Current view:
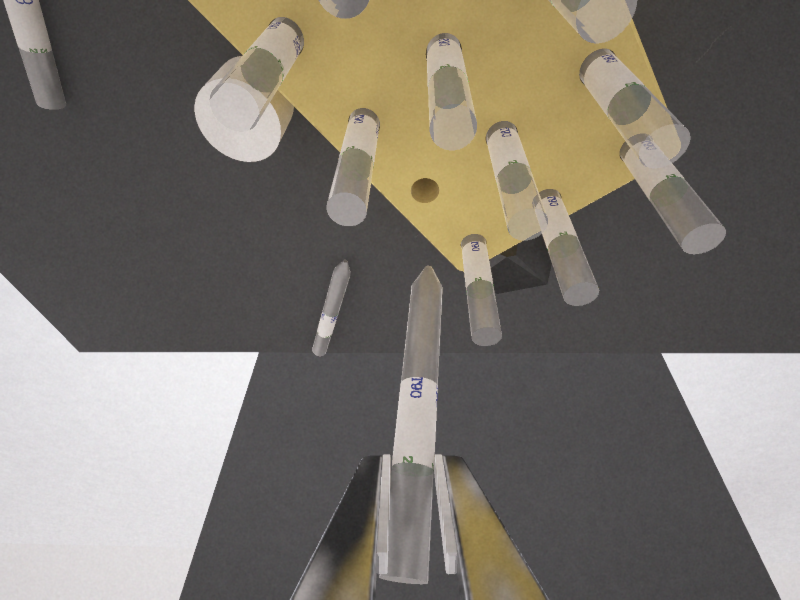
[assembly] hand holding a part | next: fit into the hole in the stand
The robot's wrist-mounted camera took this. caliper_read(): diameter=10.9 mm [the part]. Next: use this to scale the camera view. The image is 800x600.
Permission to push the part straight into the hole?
No. Swing the part's back end 4.3° to the right and 4.0° nearer to the camera, pivoting on its tip. Shift the part 0.08 cm to the left and 1.11 cm nearer to the camera. Then slide it straight in.
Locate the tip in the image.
(428, 268)
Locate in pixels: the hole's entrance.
(424, 190)
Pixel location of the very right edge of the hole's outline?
(439, 190)
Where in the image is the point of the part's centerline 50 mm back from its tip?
(418, 392)
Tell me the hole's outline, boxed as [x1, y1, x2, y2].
[410, 178, 439, 203]
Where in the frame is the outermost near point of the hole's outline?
(424, 178)
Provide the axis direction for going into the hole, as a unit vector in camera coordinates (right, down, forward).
[0.03, -0.73, 0.69]
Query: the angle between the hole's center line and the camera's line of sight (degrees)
32.1°
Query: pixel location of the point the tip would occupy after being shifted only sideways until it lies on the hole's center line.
(425, 244)
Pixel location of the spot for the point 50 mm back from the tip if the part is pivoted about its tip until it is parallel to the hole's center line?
(431, 386)
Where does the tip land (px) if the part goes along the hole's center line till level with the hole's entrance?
(427, 213)
